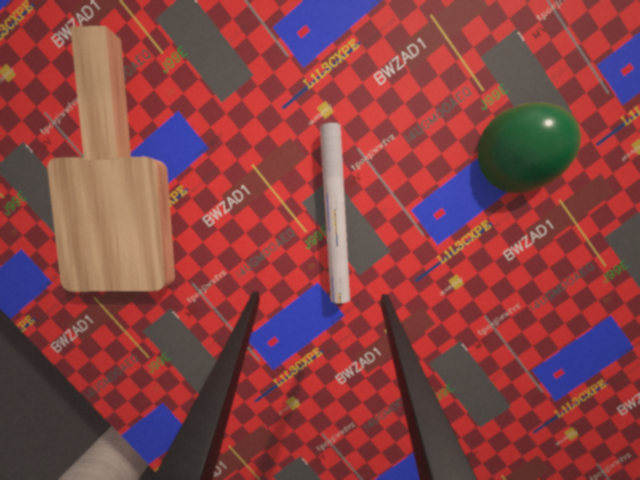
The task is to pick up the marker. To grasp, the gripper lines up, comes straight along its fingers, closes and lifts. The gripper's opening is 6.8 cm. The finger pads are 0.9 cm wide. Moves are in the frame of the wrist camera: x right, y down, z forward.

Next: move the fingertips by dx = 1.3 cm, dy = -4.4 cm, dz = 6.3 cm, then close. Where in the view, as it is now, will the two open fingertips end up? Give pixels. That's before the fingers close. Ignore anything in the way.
(294, 224) and (377, 226)

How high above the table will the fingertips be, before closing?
0.7 cm

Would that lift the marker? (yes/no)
yes

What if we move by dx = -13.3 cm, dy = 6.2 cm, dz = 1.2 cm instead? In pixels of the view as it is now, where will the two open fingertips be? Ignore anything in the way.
(45, 393) and (157, 395)

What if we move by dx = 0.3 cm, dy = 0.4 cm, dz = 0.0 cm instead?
(264, 302) and (386, 305)
